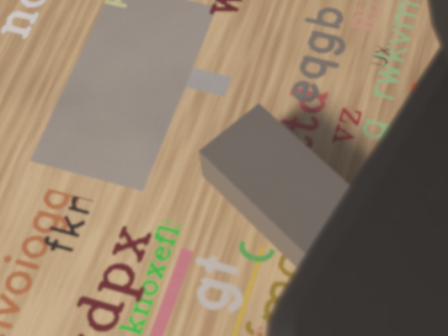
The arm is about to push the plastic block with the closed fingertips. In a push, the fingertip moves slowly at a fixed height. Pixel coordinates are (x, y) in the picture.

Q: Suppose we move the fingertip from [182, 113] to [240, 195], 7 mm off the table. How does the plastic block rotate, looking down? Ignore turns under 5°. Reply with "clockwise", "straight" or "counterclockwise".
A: counterclockwise
